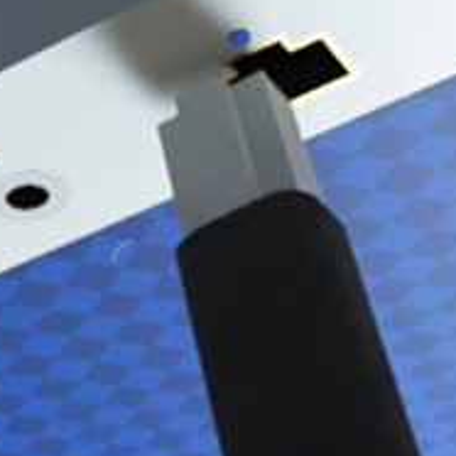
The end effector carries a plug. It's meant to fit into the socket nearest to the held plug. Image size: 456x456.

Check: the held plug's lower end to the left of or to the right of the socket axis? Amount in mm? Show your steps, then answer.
Tip at (223, 113), socket at (280, 81)
Gap along the axis ≈ 2.5 mm
Pushed straight in, it lands at (219, 93)
Its miss has a component of 62.4 px to the left
Scale that way ≈ 10.36 px/mm
Offset = 62.4 / 10.36 = 6.0 mm
=> 6.0 mm left
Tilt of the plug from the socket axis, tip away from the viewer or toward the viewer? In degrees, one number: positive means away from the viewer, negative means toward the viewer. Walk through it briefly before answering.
Tip at (223, 113)
30 mm back along its center line: (299, 383)
If it were straight, that would be at (281, 390)
The difference has a component of 3.7 px toward the viewer
At about 5.55 px/mm, that's 3.7 / 5.55 = 0.7 mm
Its back end leans asin(0.7 / 30) = 1° that way, so its tip points away from the viewer
=> 1
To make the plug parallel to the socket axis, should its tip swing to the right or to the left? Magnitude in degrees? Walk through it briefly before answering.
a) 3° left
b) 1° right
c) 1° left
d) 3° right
Tip at (223, 113)
30 mm back along its center line: (299, 383)
If it were straight, that would be at (281, 390)
The difference has a component of 19.7 px to the right
At about 12.03 px/mm, that's 19.7 / 12.03 = 1.6 mm
Its back end leans asin(1.6 / 30) = 3° that way, so its tip points to the left
=> d
